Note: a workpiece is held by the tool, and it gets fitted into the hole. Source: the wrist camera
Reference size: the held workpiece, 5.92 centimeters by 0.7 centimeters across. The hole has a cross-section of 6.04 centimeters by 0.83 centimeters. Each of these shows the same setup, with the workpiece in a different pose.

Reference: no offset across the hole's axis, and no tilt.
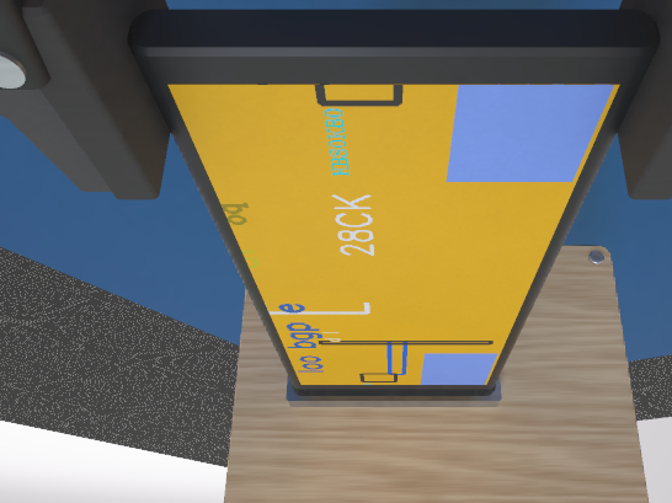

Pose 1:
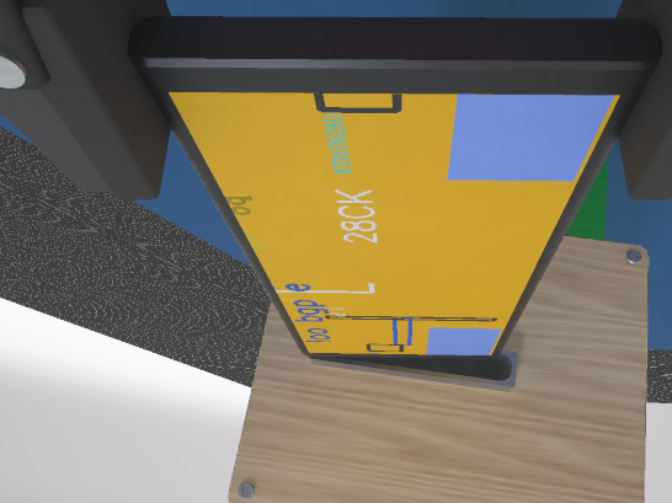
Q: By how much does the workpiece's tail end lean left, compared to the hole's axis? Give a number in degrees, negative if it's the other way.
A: 0
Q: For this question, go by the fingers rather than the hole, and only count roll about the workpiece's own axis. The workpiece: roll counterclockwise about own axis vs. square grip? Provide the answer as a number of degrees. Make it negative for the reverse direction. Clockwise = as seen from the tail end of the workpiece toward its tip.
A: -1
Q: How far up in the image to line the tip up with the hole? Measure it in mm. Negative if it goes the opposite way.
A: -1
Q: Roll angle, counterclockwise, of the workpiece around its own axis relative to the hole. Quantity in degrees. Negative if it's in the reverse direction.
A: 7
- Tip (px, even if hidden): (400,346)
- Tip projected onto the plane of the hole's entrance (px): (400,352)
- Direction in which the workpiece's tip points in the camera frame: [0.02, 0.34, 0.94]

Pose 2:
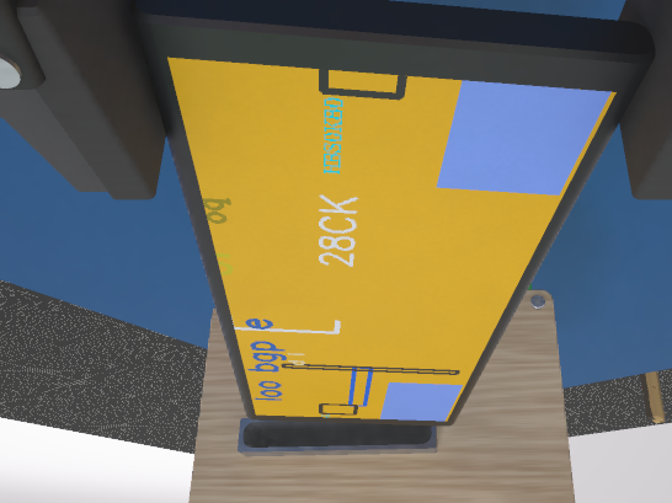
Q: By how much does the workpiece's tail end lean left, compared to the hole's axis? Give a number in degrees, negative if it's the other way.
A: -11
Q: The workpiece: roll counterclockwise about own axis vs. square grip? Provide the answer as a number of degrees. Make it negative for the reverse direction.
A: 0
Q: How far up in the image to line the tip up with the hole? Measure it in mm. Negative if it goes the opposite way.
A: 0
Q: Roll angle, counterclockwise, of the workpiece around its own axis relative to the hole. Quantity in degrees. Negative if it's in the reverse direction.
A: 0
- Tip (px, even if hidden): (352,411)
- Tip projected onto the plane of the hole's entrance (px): (364,431)
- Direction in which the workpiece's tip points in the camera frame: [-0.10, 0.49, 0.86]

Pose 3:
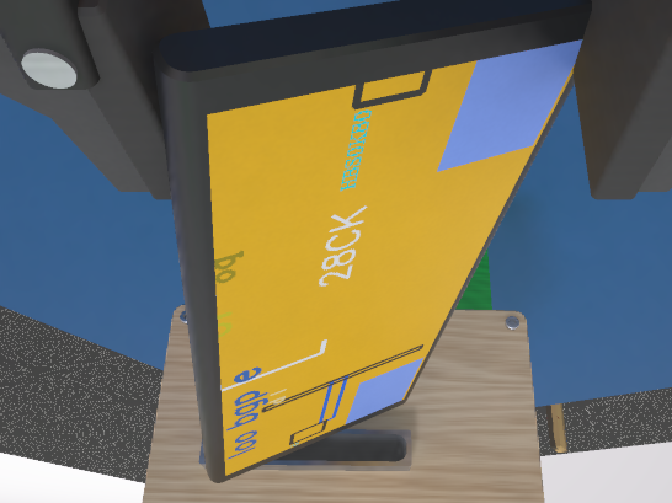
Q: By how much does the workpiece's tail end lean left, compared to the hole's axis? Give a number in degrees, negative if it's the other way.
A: -8
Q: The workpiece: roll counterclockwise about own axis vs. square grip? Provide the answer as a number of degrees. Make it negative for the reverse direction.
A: 28
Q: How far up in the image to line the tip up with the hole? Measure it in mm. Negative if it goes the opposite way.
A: 0
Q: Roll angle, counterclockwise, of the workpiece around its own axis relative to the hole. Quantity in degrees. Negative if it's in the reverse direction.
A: 27
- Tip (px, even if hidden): (312,430)
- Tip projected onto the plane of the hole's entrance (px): (316,447)
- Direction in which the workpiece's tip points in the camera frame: [-0.19, 0.53, 0.82]

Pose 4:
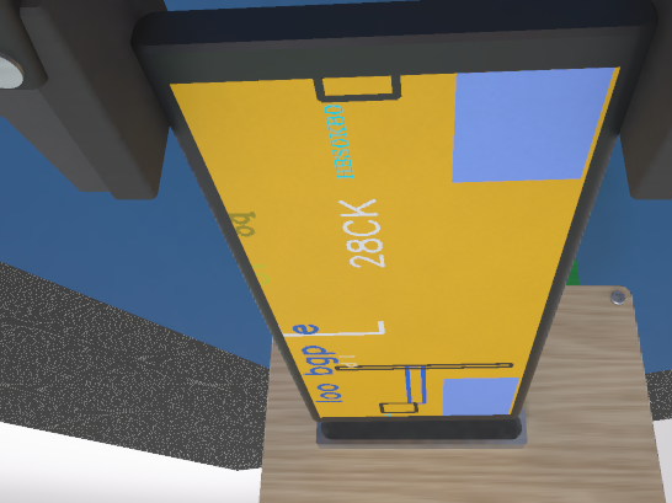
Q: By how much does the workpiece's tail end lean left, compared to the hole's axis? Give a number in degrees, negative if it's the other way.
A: 3
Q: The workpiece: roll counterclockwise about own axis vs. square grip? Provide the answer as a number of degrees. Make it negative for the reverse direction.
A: 0
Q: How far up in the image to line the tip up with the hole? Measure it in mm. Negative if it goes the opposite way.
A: -1
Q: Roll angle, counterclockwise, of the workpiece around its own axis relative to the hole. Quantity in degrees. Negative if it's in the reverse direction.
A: 0
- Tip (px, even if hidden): (414,409)
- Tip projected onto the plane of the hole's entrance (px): (413,421)
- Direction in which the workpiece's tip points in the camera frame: [0.05, 0.49, 0.87]

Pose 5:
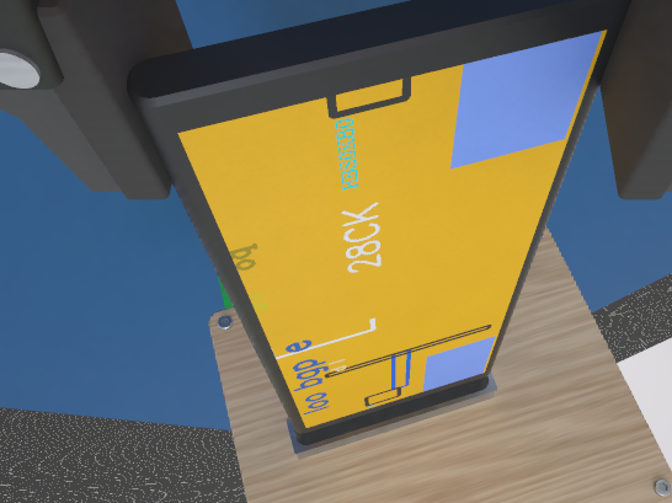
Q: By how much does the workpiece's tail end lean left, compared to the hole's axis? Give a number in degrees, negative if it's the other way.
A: 0
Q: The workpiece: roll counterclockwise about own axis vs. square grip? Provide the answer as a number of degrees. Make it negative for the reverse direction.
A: 18
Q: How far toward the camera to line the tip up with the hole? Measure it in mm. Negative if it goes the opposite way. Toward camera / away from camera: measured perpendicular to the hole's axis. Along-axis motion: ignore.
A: 0
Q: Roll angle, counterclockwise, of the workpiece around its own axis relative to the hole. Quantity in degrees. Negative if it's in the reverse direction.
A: 0
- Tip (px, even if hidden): (393,393)
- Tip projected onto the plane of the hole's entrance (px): (393,403)
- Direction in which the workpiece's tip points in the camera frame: [0.00, 0.45, 0.89]

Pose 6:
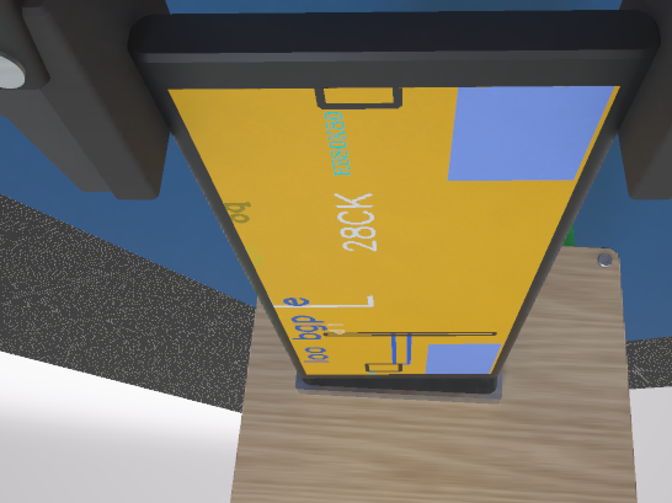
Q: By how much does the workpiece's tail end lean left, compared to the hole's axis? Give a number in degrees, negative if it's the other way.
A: 0
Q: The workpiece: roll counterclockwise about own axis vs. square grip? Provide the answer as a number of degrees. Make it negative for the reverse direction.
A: 0
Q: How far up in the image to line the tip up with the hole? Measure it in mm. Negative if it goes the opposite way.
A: 0
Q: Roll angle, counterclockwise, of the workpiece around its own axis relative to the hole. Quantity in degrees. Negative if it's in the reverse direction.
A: 3
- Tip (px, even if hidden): (398,367)
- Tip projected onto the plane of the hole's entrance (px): (398,375)
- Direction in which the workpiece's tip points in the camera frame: [0.01, 0.39, 0.92]
